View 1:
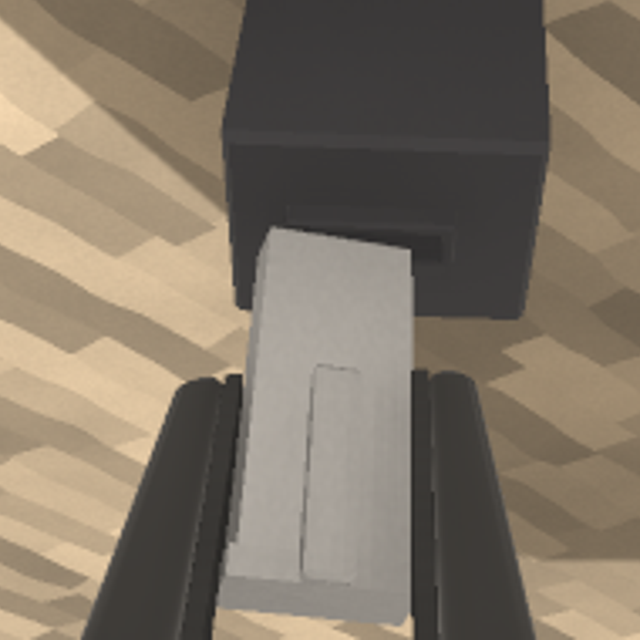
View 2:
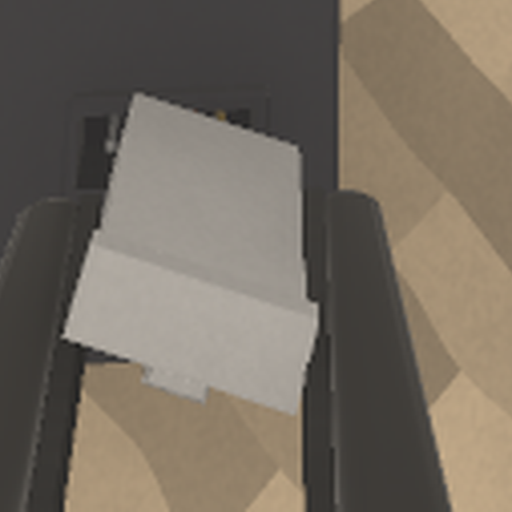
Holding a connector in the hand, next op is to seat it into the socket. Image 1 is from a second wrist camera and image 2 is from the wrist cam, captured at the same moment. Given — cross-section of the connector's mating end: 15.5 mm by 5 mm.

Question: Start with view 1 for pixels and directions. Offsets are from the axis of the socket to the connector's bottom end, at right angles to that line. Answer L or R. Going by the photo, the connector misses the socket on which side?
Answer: L
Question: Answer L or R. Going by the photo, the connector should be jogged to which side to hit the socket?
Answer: R
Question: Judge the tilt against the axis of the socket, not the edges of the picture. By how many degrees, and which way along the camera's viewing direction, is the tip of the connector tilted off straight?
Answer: 5° away from the camera
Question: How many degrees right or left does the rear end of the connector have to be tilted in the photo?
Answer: 3° left.
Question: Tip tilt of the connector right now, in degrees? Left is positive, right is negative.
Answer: +3°
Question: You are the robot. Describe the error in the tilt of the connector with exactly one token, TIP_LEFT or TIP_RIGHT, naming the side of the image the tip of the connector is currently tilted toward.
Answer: TIP_LEFT
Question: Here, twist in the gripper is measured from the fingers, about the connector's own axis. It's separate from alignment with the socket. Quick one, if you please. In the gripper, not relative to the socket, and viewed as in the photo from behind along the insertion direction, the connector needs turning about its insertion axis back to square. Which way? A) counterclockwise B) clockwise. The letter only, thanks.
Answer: A
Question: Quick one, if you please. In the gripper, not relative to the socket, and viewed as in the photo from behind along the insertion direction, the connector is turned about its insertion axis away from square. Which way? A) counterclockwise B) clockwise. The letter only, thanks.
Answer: B
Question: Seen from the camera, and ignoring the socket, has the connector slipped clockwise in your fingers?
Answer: Yes
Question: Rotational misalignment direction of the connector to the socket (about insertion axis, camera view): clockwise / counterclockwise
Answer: clockwise
